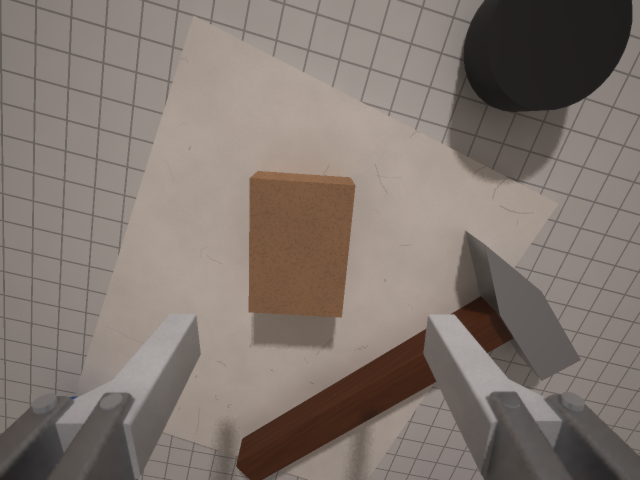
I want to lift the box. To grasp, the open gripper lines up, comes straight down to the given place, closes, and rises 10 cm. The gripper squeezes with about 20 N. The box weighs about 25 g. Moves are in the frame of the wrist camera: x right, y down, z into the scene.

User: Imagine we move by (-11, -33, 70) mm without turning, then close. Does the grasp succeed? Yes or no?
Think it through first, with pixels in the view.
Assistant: Open fingertips: (222, 240) and (369, 241)
Their height above the table: 14 mm
Way in: clear.
The fingers overlap it by 12 mm from their tips.
Width at the pads: 52 mm
Once gripped, the pads press on it head-on.
Weight: about 25 g
Center of mass: (299, 244), 2 mm horizontally from the middle of where it's gripped
The pads can hold that.
Answer: Yes
